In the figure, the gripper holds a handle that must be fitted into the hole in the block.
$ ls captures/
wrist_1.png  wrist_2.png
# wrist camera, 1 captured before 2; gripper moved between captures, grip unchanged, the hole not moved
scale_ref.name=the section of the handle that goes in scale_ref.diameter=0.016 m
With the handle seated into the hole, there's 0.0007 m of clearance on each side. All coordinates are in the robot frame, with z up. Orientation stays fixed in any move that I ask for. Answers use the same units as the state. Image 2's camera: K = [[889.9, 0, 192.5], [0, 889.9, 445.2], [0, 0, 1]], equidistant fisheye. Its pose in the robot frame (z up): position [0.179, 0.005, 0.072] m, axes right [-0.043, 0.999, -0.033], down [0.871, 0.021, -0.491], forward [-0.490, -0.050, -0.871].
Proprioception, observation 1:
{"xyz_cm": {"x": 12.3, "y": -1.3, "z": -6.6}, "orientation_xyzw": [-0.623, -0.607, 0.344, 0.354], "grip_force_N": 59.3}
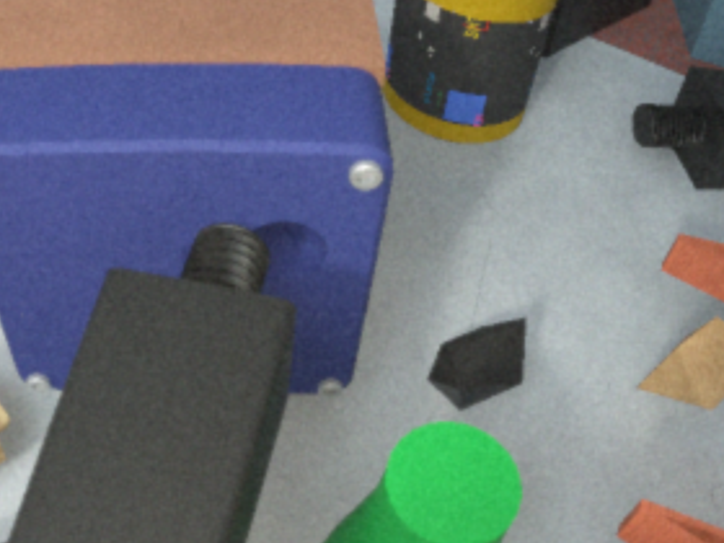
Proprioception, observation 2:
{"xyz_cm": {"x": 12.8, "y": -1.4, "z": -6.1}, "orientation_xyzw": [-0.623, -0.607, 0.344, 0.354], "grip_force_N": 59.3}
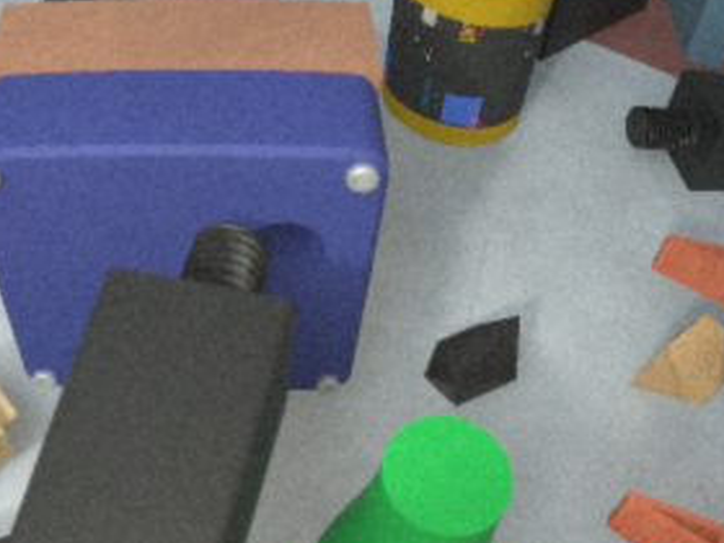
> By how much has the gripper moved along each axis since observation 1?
{"x": 0.5, "y": -0.1, "z": 0.5}

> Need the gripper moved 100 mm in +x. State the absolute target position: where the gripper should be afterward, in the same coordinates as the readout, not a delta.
{"x": 22.8, "y": -1.4, "z": -6.1}
